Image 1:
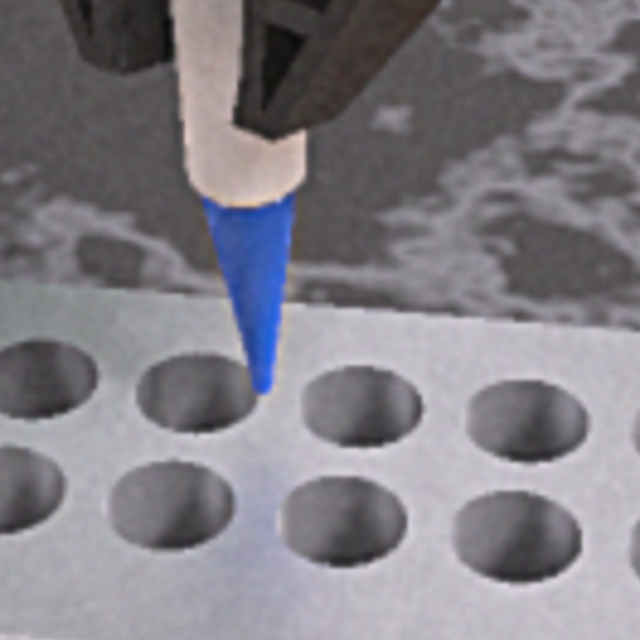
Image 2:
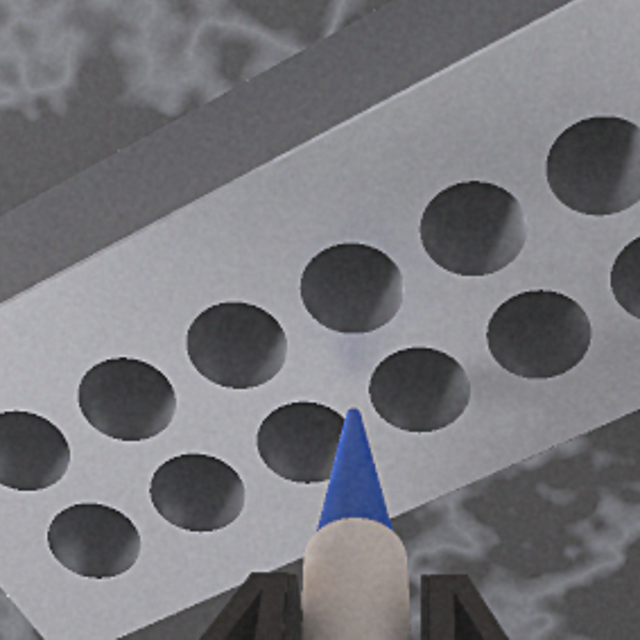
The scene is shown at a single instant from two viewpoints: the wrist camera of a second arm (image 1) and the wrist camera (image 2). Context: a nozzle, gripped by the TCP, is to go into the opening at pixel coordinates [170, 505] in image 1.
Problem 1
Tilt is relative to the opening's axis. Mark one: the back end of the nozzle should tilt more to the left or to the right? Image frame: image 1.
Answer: right

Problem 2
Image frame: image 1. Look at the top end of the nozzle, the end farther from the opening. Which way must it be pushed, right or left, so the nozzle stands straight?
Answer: Right

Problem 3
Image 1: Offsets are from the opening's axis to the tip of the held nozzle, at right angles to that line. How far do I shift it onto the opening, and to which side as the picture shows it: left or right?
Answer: 8 mm to the left

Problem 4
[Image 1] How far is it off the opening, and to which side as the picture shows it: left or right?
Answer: 8 mm to the right

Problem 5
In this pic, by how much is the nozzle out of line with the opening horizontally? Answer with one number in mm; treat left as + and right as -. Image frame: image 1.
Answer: -8 mm

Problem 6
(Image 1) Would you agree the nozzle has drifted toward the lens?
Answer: No

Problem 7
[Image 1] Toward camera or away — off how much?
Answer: 10 mm away from the camera.
